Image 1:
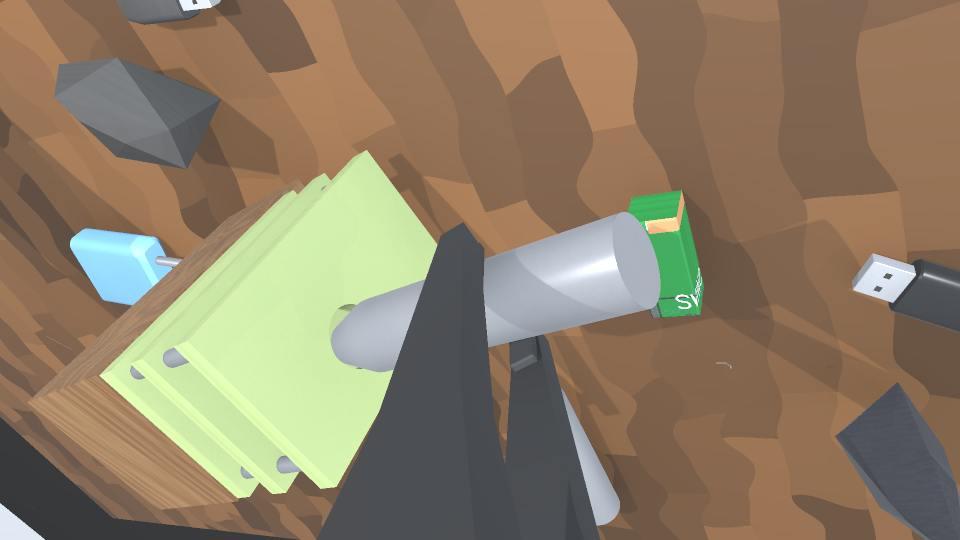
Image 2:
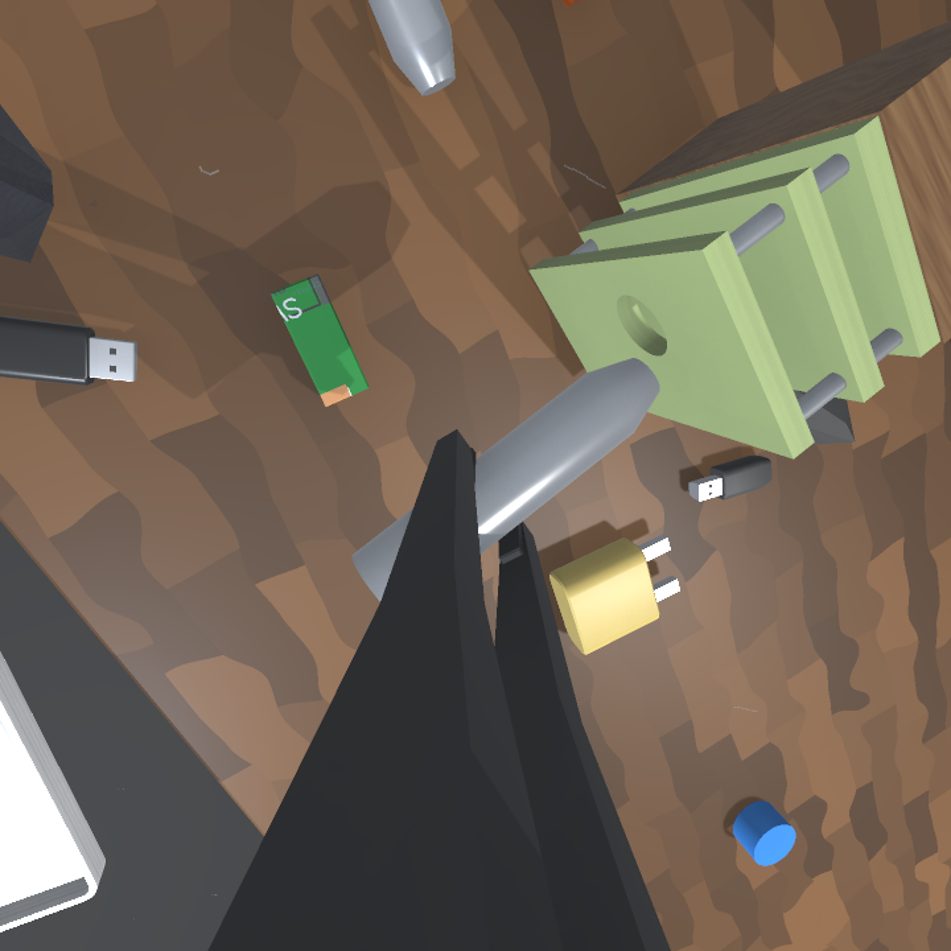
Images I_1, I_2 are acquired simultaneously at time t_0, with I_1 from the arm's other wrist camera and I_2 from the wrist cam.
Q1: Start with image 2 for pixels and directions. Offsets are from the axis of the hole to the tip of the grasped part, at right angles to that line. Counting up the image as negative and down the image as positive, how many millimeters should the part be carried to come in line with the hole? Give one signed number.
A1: -10.9 mm
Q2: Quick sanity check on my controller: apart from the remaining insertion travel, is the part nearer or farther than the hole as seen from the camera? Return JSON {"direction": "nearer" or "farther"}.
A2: {"direction": "nearer"}
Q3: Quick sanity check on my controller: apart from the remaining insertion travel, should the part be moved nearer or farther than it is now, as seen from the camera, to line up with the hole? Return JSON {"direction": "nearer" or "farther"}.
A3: {"direction": "farther"}
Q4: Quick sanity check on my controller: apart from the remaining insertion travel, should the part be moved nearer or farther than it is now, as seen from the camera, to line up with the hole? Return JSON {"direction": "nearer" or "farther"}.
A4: {"direction": "farther"}
